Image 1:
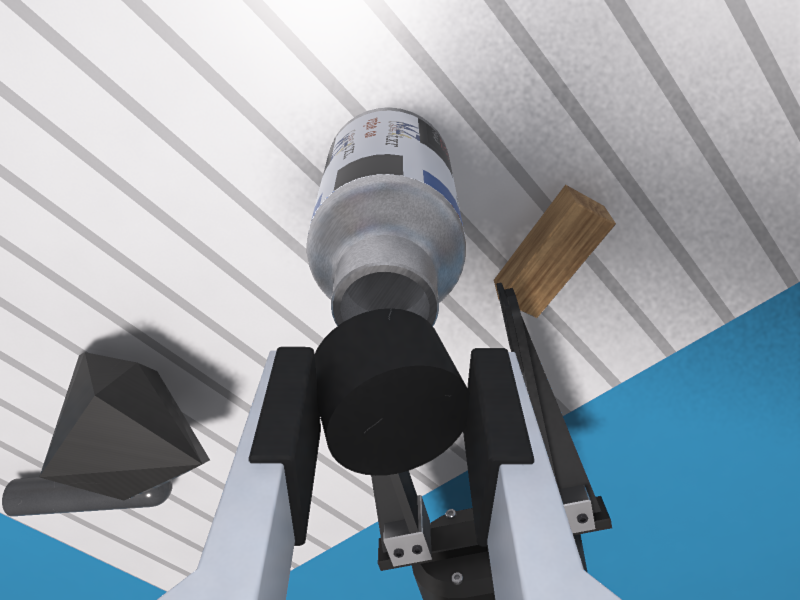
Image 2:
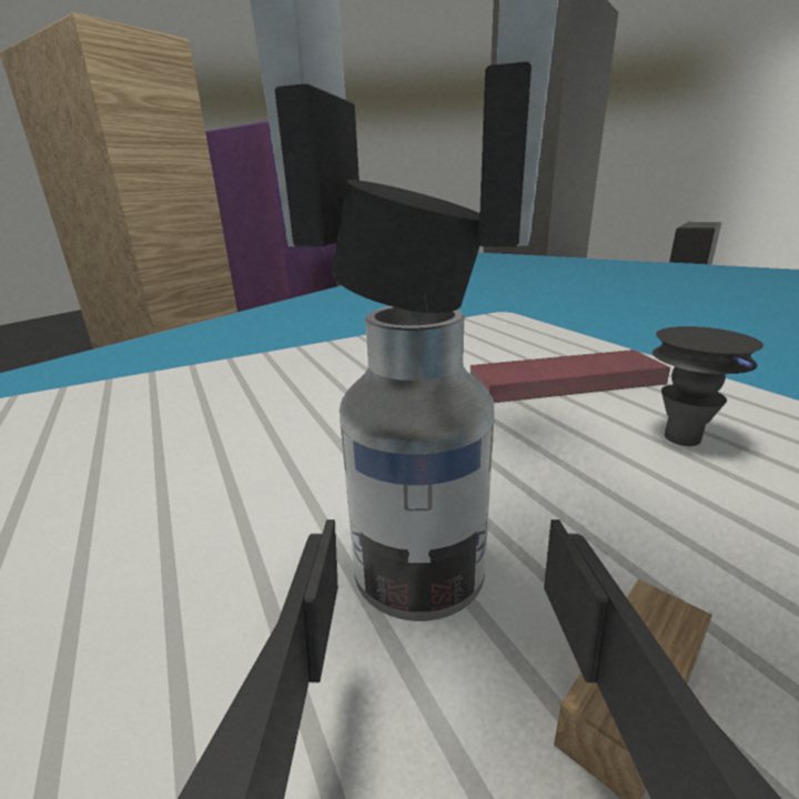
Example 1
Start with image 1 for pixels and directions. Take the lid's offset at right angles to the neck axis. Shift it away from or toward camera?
Toward

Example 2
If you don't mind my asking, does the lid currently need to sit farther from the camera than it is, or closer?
closer

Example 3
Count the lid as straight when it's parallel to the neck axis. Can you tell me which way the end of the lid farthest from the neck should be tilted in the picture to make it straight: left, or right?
Left

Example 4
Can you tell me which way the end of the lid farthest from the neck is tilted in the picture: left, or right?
Right

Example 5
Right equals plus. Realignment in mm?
1.5 mm
